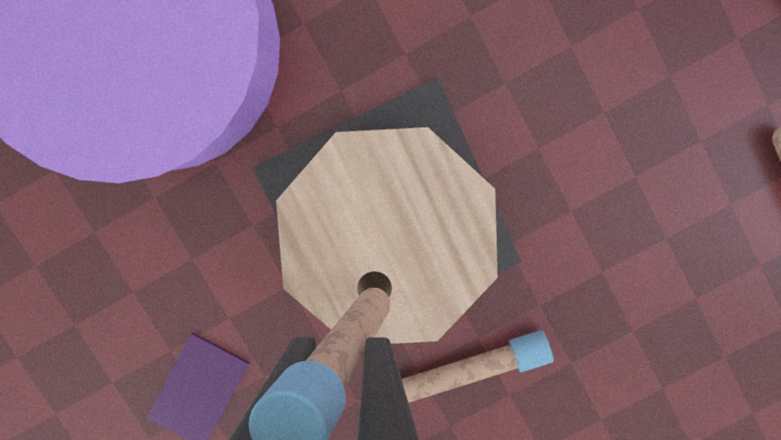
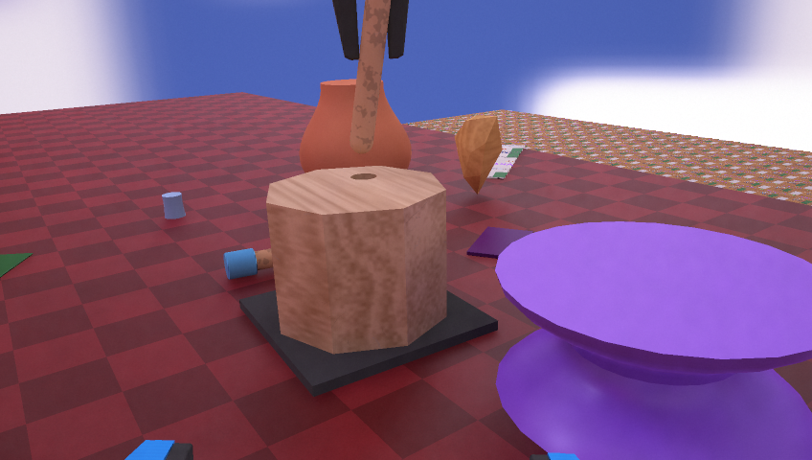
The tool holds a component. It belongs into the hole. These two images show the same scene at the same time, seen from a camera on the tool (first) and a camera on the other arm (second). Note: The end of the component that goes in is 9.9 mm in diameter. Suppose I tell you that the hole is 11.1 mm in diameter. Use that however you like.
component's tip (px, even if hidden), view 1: [376, 300]
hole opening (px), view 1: [374, 288]
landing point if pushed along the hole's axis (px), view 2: [361, 176]
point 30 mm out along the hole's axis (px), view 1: [371, 317]
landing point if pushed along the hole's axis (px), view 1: [377, 291]
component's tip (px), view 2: [360, 153]
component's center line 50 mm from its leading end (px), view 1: [333, 363]

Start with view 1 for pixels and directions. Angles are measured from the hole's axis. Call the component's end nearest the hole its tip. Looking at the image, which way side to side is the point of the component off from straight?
Right
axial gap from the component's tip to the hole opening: 9.8 mm
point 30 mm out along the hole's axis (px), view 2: [359, 104]

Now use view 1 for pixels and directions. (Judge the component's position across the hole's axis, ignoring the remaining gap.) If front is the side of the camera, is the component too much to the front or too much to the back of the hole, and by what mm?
Too much to the back, 1.0 mm.
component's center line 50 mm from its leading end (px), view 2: [374, 28]
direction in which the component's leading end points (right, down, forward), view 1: [0.17, -0.14, 0.98]
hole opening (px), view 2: [363, 176]
